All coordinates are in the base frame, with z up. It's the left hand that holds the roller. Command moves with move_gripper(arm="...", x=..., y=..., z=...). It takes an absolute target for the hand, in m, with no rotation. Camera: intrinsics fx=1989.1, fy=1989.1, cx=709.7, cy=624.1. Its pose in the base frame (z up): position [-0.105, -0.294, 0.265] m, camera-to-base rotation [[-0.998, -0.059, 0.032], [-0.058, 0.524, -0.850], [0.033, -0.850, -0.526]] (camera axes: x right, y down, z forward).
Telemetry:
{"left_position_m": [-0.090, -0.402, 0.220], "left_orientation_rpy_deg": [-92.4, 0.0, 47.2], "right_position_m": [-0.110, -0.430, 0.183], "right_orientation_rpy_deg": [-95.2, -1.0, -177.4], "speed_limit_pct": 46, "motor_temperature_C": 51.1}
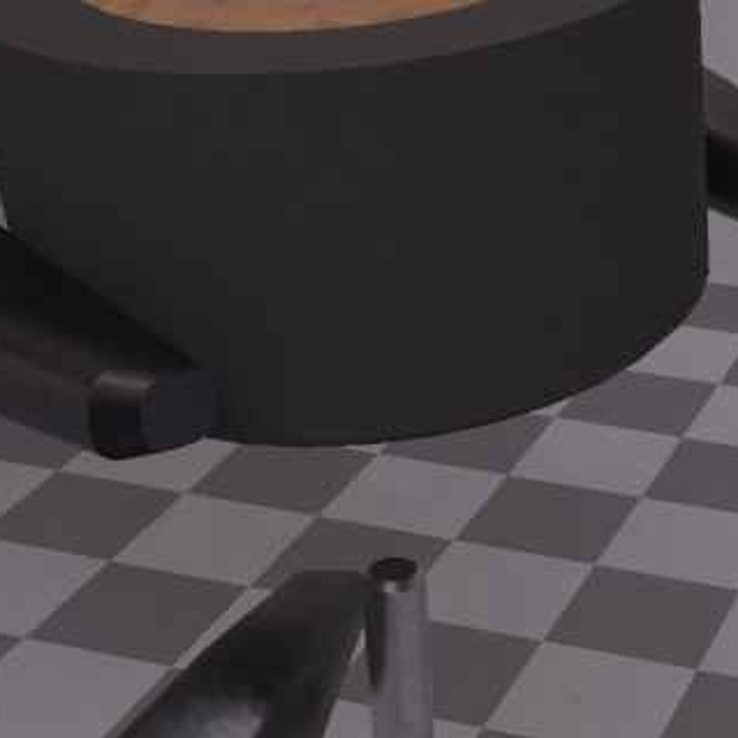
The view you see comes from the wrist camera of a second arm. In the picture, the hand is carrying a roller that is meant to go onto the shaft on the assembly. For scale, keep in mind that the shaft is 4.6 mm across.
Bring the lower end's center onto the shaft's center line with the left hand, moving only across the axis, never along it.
move_gripper(arm="left", x=-0.090, y=-0.403, z=0.220)
